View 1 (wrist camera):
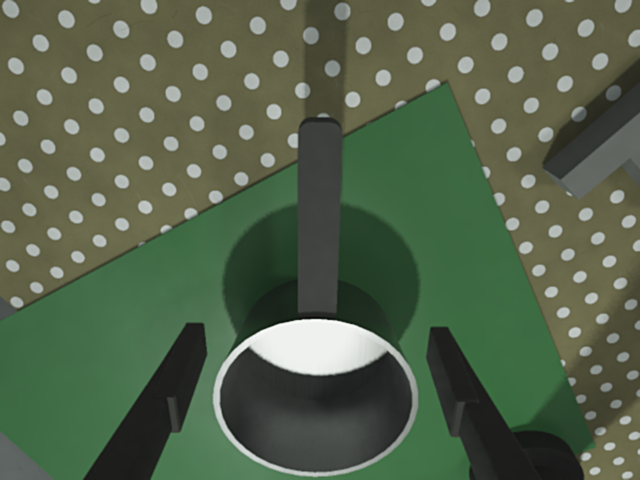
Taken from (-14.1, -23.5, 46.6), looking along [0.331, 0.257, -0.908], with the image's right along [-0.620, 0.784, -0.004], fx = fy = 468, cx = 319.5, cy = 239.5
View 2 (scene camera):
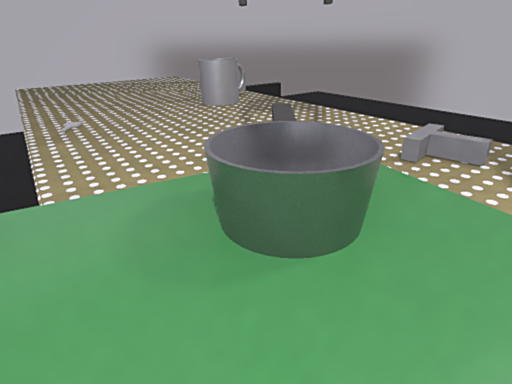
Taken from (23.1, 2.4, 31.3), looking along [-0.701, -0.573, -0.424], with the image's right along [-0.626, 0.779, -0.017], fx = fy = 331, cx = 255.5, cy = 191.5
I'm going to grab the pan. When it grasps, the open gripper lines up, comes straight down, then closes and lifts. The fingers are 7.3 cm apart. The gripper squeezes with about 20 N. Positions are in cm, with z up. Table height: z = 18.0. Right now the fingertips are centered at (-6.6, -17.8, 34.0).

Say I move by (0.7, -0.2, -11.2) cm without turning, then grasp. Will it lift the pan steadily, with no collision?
No
